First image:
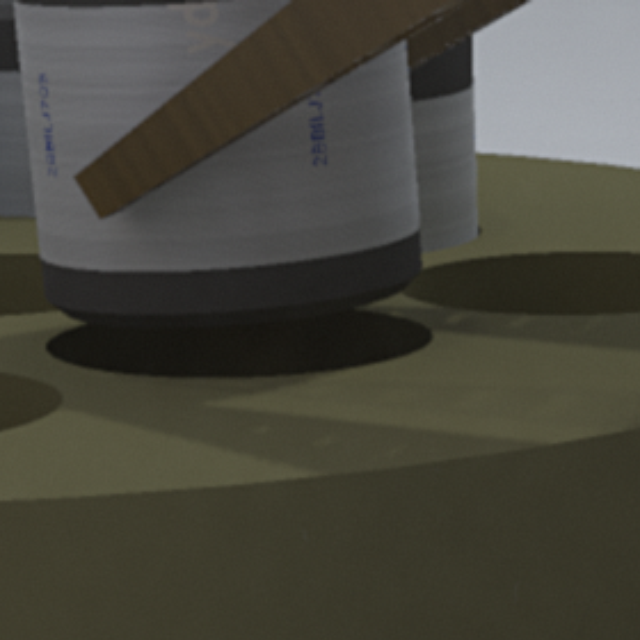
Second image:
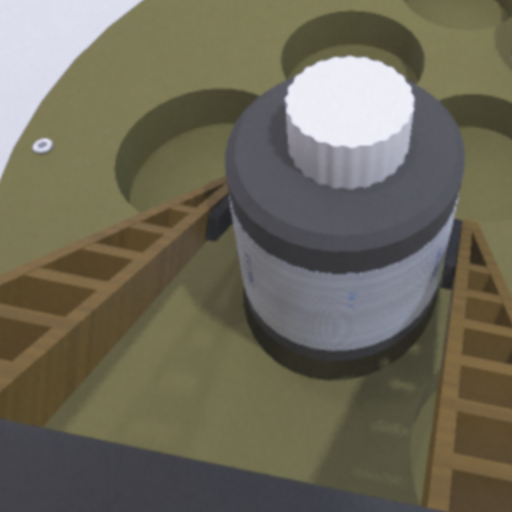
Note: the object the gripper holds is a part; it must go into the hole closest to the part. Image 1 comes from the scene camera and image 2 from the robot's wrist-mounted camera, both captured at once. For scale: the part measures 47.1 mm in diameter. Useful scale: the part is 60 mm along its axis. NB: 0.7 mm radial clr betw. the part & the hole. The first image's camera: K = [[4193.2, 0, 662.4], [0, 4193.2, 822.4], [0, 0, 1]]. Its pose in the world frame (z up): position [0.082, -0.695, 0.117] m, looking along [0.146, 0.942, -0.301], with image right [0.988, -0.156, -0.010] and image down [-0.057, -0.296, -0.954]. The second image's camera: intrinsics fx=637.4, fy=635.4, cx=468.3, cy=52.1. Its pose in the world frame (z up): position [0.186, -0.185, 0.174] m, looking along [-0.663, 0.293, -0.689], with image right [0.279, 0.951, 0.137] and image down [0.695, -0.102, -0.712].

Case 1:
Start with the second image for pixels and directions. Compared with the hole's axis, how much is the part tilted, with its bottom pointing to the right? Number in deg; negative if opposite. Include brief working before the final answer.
Bottom at (344, 267)
50 mm back along its center line: (349, 133)
If it were straight, that would be at (345, 144)
The difference has a component of 4.1 px to the right
At about 5.21 px/mm, that's 4.1 / 5.21 = 0.8 mm
Its upper end leans asin(0.8 / 50) = 1° that way, so its bottom points to the left
=> -1

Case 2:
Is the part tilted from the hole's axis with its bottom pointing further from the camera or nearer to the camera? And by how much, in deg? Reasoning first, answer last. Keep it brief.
If it were straight, the part would be seen about 27° from end-on
It's seen about 30° from end-on
Its upper end leans 30 - 27 = 3° further from the camera, so its bottom points nearer to the camera
=> 3 degrees nearer
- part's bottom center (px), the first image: (235, 296)
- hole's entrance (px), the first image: (240, 340)
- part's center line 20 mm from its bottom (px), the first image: (220, 135)
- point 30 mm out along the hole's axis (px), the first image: (230, 98)
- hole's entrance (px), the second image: (343, 279)
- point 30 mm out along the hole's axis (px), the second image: (343, 216)
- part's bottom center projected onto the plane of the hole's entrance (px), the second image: (344, 277)
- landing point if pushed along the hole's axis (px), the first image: (237, 339)
